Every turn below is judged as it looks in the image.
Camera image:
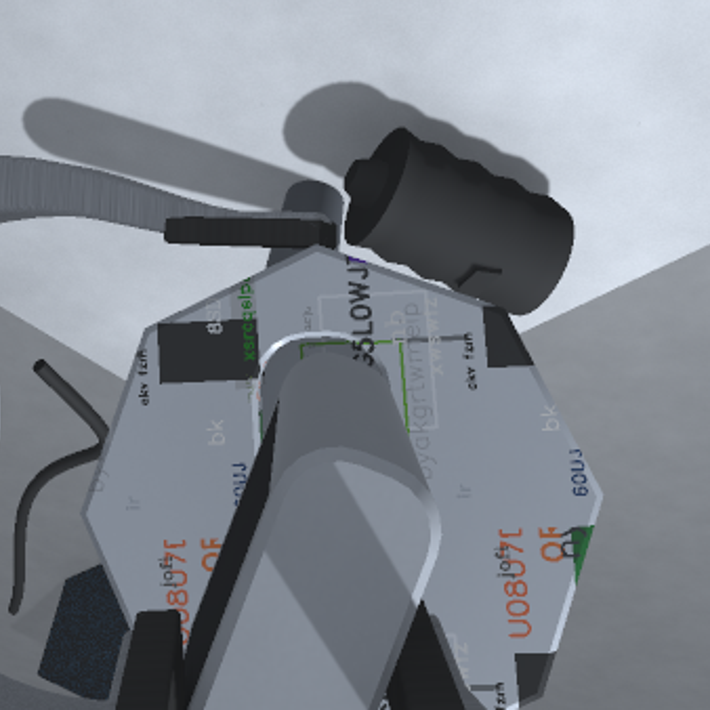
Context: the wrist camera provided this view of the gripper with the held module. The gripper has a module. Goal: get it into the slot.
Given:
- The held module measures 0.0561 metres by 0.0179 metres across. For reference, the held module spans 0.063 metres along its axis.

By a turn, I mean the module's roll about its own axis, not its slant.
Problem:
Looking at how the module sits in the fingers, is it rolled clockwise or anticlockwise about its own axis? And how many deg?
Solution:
Clockwise, 25°
